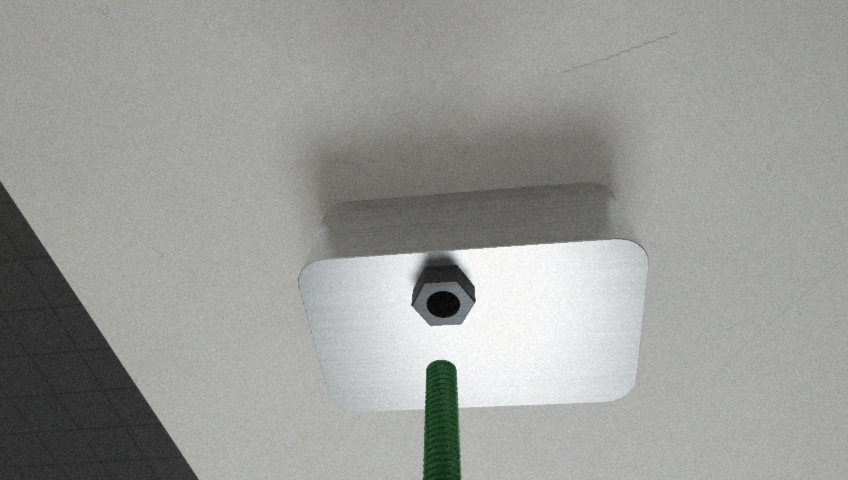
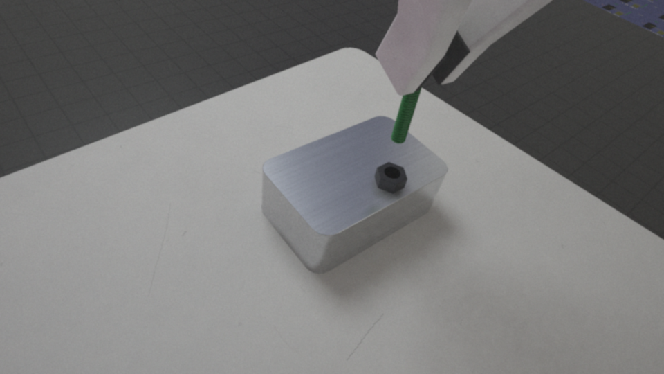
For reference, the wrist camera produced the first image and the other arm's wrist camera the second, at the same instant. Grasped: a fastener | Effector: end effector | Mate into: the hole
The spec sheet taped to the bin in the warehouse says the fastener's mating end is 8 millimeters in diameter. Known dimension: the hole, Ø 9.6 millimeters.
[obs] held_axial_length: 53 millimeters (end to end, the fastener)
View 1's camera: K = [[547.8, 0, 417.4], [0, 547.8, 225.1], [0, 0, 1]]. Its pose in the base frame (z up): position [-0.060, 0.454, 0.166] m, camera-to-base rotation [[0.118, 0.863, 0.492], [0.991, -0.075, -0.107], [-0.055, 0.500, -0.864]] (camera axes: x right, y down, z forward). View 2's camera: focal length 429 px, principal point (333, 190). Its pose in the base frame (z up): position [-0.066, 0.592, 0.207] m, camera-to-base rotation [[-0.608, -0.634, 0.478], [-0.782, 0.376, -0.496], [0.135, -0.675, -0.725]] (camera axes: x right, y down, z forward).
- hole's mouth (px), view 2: (392, 172)
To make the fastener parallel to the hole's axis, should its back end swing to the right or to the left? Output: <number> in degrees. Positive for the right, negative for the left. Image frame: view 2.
+0.9
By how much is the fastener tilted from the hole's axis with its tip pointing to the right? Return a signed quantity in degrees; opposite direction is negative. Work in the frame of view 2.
+0.9
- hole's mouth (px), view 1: (443, 304)
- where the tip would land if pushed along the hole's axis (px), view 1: (442, 314)
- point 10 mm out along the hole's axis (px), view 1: (442, 328)
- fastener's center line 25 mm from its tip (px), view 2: (409, 100)
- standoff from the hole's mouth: 22 mm
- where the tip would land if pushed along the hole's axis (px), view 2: (388, 168)
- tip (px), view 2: (397, 139)
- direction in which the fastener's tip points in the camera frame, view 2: [-0.12, 0.67, 0.74]
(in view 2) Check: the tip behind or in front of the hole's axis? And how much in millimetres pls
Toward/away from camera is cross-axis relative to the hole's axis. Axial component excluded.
behind, 2 mm
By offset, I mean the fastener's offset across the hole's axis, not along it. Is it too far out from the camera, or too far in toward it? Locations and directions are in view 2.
Too far out from the camera, 2 mm.
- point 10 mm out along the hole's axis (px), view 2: (396, 159)
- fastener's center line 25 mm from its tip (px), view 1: (442, 456)
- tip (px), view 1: (441, 370)
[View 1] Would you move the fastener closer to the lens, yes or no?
Yes
